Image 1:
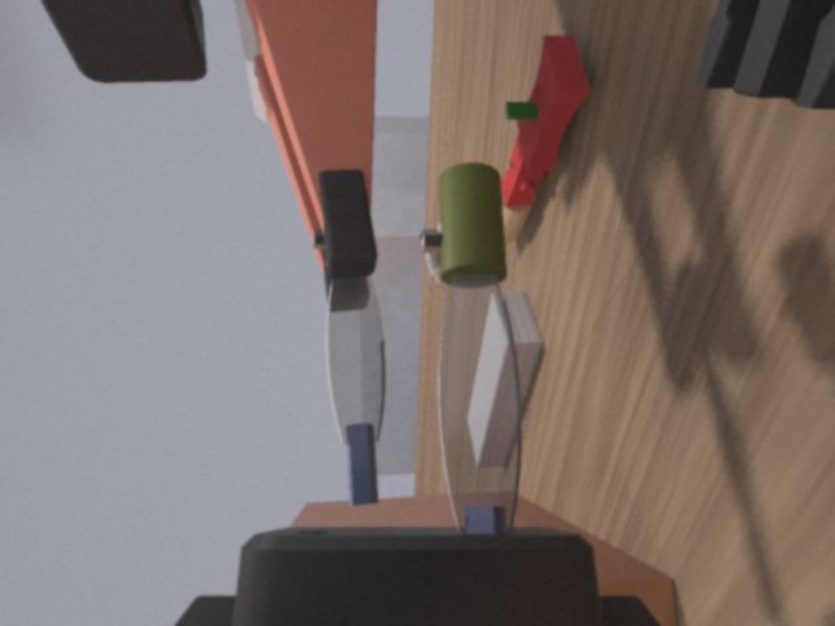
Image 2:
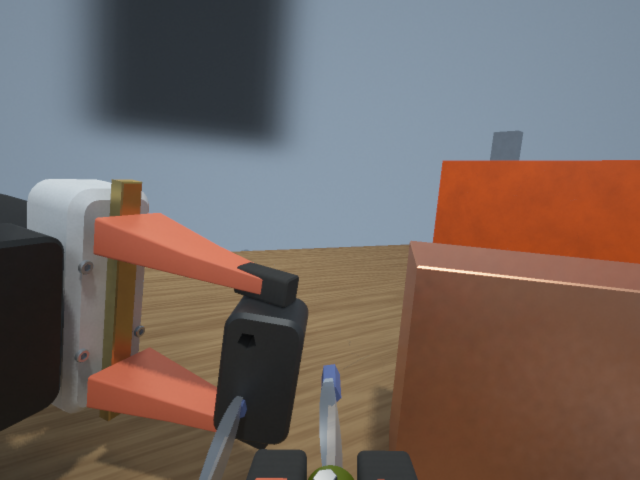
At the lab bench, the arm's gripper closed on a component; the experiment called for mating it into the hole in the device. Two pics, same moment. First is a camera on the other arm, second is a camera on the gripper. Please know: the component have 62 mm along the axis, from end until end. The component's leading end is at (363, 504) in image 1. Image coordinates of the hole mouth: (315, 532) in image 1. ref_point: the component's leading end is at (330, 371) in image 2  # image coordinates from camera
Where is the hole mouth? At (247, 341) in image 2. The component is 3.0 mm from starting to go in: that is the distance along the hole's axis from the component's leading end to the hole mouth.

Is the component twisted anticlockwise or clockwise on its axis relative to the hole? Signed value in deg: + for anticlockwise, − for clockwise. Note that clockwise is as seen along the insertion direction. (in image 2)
17.4
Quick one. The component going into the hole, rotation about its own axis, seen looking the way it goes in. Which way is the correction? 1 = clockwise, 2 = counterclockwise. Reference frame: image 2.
1
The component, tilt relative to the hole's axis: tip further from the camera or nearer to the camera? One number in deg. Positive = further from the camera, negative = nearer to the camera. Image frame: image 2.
5.4
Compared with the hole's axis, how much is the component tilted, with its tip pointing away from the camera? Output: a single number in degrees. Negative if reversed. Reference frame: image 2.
5.4
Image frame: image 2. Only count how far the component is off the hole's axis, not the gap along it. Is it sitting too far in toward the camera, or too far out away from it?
Too far out away from it
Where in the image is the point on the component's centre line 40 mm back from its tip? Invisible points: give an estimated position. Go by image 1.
(352, 290)
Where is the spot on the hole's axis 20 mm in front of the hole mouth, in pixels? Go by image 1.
(325, 373)
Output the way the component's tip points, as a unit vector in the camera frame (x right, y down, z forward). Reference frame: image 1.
[0.09, 0.93, -0.35]
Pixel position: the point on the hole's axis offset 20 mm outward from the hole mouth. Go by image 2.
(228, 379)
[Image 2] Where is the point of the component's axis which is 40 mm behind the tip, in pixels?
(331, 471)
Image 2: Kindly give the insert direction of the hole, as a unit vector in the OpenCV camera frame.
[0.04, -0.19, 0.98]
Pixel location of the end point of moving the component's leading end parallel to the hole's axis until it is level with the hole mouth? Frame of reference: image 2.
(330, 366)
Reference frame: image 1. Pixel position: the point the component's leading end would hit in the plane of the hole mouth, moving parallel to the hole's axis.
(362, 524)
